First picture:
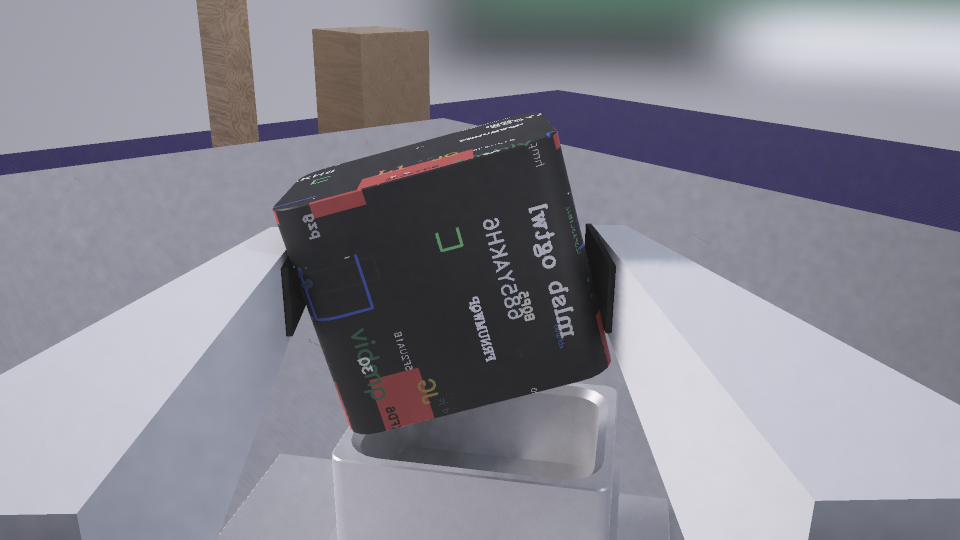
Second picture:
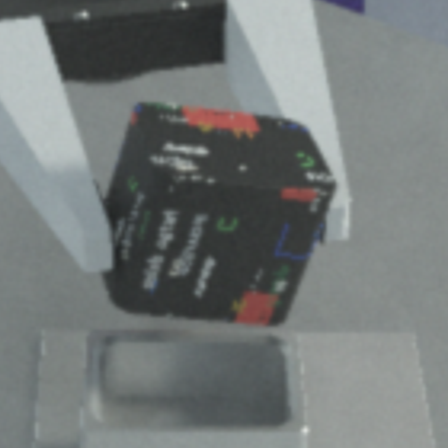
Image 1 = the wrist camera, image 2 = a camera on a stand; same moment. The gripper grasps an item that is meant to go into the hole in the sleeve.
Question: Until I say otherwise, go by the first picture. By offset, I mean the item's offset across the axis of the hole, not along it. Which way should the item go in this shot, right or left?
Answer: It should go right.
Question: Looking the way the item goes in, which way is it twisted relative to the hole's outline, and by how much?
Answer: Counterclockwise, 13°
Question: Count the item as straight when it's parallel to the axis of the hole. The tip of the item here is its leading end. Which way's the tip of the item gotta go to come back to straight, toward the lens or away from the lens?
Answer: Away
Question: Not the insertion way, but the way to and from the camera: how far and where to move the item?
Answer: 17.2 mm farther from the camera
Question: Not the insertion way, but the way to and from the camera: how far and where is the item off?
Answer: 17.2 mm too close to the camera
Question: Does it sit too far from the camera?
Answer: No.
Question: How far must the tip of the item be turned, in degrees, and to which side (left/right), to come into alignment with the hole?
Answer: 15 degrees, left
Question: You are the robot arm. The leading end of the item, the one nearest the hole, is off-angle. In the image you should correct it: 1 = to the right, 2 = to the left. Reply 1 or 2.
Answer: 2
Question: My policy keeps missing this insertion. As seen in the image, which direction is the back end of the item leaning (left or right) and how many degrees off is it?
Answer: Left, 15 degrees
